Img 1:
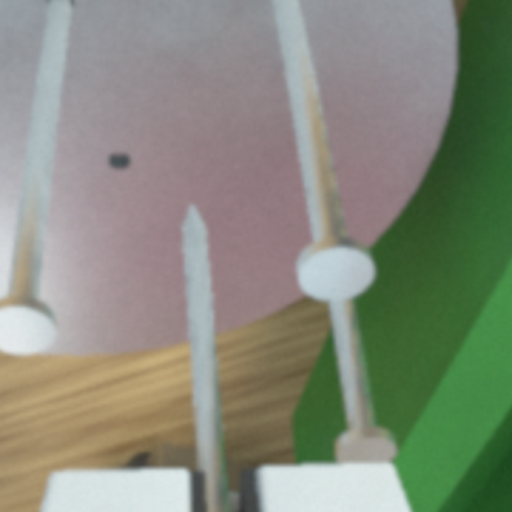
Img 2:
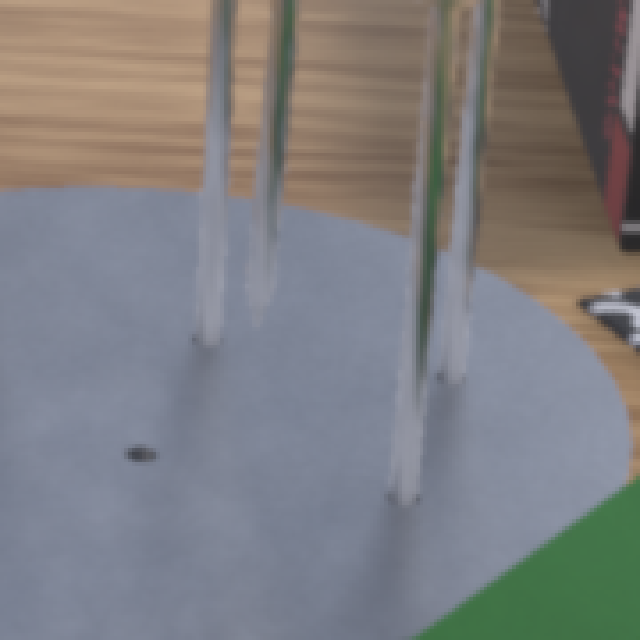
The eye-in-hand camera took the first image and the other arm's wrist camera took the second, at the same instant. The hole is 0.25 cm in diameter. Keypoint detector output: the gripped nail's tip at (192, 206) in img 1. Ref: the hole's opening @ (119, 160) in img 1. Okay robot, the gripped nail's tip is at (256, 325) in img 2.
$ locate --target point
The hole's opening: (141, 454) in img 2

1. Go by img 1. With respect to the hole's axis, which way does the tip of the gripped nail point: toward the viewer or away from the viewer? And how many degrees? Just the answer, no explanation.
Away, 1°
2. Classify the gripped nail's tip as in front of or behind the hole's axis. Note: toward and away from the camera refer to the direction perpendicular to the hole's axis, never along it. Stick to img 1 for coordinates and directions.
In front
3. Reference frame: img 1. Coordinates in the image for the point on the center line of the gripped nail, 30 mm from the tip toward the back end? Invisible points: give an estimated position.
(212, 467)
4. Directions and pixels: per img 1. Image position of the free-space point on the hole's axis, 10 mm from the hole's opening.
(117, 225)
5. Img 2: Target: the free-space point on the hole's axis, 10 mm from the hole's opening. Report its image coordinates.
(145, 338)
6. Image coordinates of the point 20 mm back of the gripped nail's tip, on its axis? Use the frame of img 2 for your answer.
(279, 74)
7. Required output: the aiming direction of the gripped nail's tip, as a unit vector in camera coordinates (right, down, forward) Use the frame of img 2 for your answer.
[-0.09, 0.87, 0.49]
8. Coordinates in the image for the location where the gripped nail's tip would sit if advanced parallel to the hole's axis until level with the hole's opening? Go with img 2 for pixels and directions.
(249, 459)
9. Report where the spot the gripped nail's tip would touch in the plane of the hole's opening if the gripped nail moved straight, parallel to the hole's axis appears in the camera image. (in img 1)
(189, 132)
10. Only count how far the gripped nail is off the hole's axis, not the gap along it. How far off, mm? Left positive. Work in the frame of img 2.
-8.3 mm
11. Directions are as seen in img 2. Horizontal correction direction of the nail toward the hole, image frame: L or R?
L
